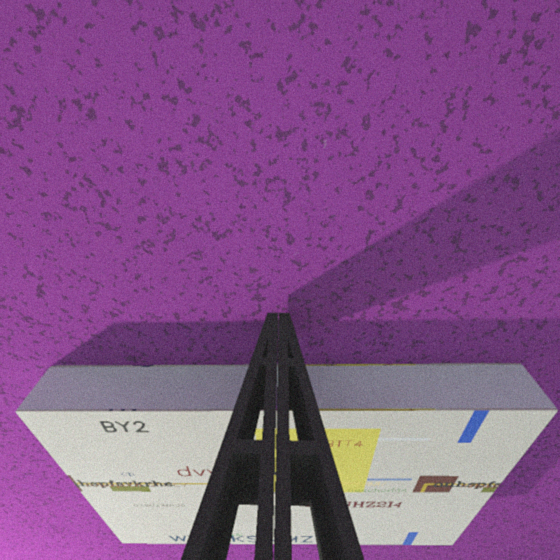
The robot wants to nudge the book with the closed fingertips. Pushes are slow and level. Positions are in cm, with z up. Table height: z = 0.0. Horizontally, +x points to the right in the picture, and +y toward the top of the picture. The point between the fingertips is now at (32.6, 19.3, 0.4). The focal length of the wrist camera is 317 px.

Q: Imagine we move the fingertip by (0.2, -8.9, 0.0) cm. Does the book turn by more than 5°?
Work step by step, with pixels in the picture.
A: The push goes from (278, 330) to (283, 453).
In the picture, it goes mostly down.
The center of mass is at (284, 469). Projected to the push's height, it's at (284, 456).
The push's line passes through the center of mass.
Pushing down, through the center of mass, slides it with almost no turn.
Answer: No.

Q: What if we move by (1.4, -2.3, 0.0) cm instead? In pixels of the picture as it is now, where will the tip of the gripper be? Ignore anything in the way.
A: (310, 370)
